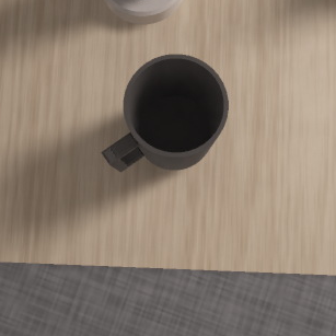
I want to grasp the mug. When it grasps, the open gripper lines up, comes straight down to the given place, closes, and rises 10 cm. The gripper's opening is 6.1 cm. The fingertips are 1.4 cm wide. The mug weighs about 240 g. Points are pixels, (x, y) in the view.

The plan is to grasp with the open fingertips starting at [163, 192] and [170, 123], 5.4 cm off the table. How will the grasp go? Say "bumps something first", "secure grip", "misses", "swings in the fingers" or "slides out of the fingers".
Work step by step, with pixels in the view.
Way in: clear.
The fingers overlap it by 4.7 cm from their tips.
Width at the pads: 0.5 cm
Once gripped, the pads press on it head-on.
Weight: about 240 g
Center of mass: [169, 126], 3.3 cm horizontally from the middle of where it's gripped
The pads can hold that.
Answer: secure grip
